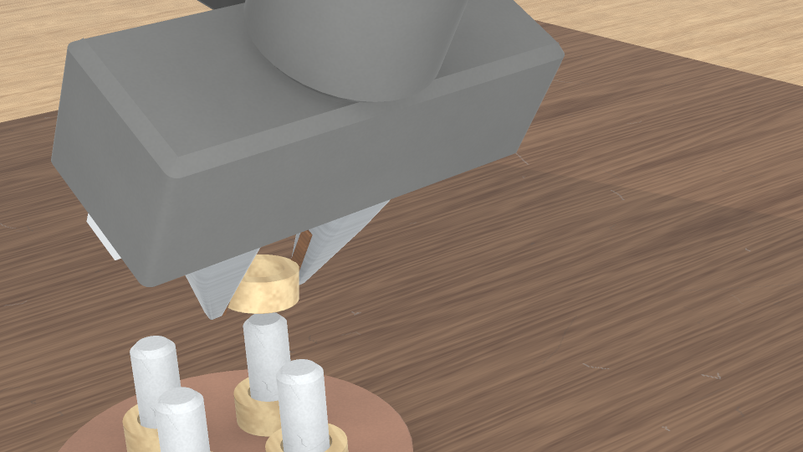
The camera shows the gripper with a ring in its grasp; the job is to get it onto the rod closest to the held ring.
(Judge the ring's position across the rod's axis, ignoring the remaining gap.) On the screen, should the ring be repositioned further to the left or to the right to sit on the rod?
It should be repositioned further to the right.
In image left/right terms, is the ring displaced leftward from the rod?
Yes
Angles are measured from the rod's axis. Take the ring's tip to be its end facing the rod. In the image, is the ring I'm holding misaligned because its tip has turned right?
No
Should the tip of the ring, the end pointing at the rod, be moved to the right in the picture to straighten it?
Yes
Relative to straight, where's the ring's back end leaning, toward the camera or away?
It's leaning away from the camera.
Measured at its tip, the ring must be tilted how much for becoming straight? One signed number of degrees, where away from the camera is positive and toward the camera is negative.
+3°
